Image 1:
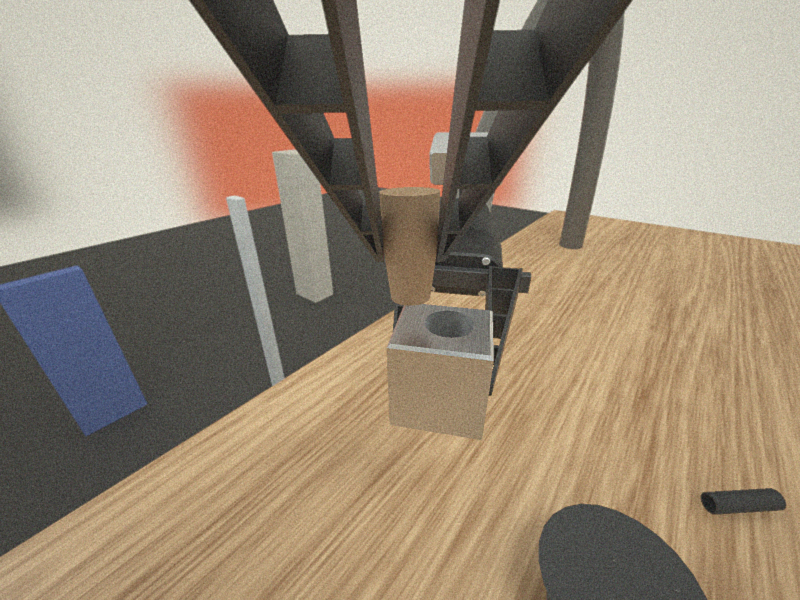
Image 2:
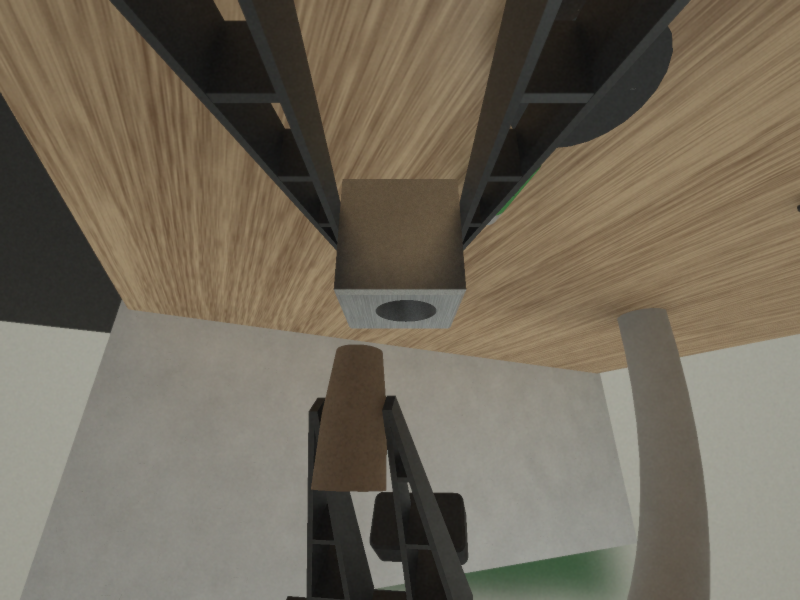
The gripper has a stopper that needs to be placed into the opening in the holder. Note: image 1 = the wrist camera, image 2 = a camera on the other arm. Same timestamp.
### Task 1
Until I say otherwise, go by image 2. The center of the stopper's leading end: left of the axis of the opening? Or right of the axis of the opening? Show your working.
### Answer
Tip at (359, 351), opening at (406, 311)
Gap along the axis ≈ 12.3 mm
Pushed straight in, it lands at (361, 315)
Its miss has a component of 44.7 px left
Scale that way ≈ 3.07 px/mm
Offset = 44.7 / 3.07 = 14.6 mm
Answer: Left
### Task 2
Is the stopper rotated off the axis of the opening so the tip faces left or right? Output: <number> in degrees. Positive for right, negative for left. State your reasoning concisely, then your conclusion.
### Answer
Tip at (359, 351)
30 mm back along its center line: (351, 454)
If it were straight, that would be at (355, 455)
The difference has a component of 2.8 px left
At about 3.56 px/mm, that's 2.8 / 3.56 = 0.8 mm
Its back end leans asin(0.8 / 30) = 2° that way, so its tip points right
Answer: 2
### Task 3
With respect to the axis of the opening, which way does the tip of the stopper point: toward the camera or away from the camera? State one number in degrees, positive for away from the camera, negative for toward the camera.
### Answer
3
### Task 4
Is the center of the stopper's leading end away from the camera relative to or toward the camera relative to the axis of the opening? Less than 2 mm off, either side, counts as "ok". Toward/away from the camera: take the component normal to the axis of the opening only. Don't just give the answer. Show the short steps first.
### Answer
Image 2: tip at (359, 351), opening at (406, 311)
Image 1: tip at (410, 297), opening at (449, 323)
Let g be the gap along the axis, d the offset away from image 2's camera, and s the offset to the right in image 2
s ≈ -14.6 mm
In image 2 it looks 12.6 mm out along the axis: 0.94 g + 0.35 d + 0.02 s = 12.6
In image 1 it looks 8.8 mm out along the axis: 0.84 g - 0.54 d - 0.06 s = 8.8
Solving: g = 12.1 mm, d = 4.2 mm
Answer: Away
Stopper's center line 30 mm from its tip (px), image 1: (409, 217)
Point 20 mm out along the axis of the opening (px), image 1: (452, 277)
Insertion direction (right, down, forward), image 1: [0.01, 0.87, 0.49]
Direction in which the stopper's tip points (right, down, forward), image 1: [0.02, 0.90, 0.43]
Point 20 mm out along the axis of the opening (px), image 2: (406, 374)
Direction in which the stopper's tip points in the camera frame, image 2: [0.02, -0.90, 0.44]
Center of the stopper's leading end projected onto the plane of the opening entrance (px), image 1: (410, 324)
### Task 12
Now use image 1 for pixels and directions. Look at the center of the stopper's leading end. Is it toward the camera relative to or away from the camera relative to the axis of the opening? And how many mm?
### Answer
Toward, 1.8 mm
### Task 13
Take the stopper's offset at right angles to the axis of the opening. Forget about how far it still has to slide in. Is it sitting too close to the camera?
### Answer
Yes
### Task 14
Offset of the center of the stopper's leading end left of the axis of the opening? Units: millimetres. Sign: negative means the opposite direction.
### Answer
15.1
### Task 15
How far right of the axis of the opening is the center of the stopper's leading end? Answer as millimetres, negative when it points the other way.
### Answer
-15.1
